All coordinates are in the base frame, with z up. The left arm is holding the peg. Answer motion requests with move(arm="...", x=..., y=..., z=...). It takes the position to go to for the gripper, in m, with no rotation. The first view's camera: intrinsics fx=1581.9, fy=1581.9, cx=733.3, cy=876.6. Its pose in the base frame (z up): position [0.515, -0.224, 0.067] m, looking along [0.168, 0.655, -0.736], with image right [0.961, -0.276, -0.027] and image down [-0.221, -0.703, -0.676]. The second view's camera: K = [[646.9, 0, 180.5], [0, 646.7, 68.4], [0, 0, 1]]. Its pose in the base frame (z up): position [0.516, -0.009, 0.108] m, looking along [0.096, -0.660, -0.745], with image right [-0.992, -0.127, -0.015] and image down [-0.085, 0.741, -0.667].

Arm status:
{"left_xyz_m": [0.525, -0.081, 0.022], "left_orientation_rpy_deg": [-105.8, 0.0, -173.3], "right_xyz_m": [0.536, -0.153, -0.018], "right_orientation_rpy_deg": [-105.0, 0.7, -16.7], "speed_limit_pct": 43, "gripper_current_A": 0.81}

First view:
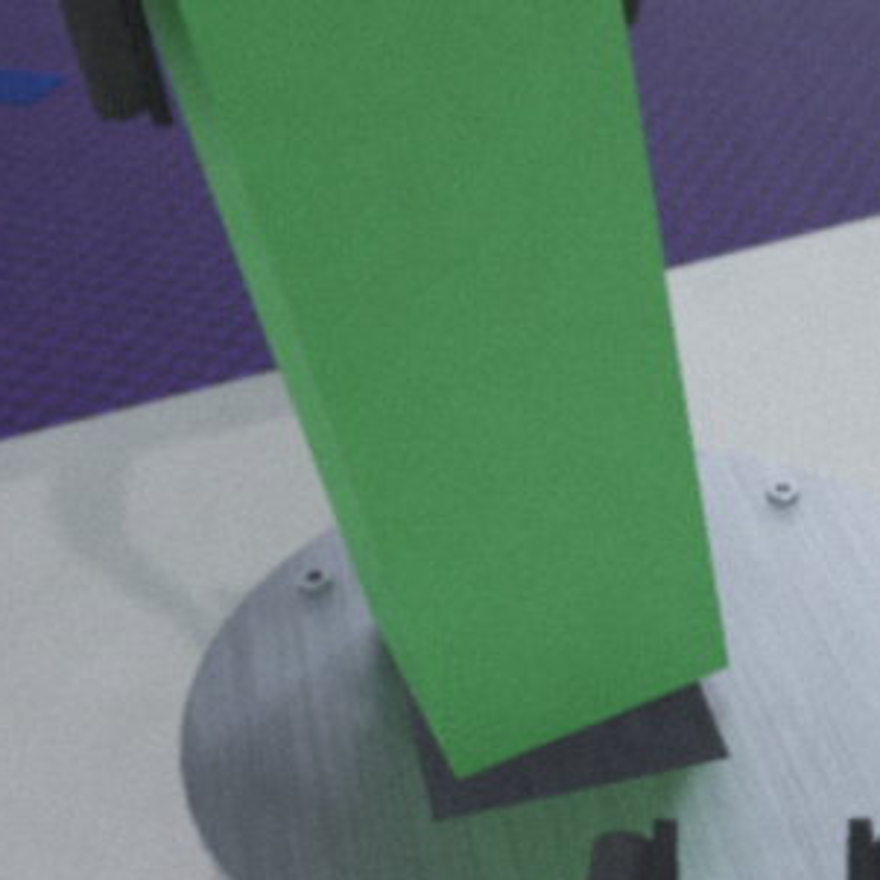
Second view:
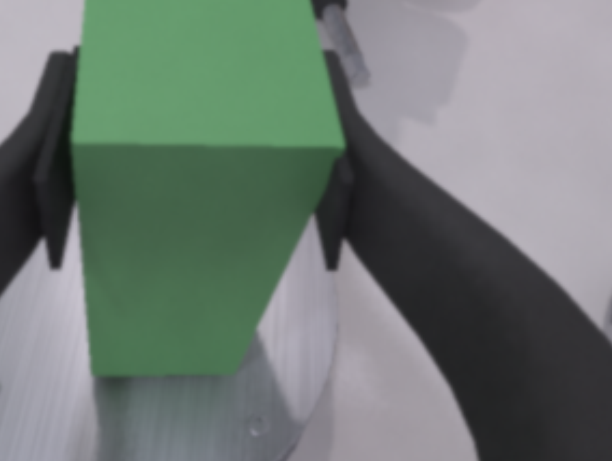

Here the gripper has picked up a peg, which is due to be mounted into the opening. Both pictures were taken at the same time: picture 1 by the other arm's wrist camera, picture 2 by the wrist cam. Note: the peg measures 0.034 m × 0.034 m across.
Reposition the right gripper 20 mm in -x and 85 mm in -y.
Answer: move(arm="right", x=0.516, y=-0.238, z=-0.018)
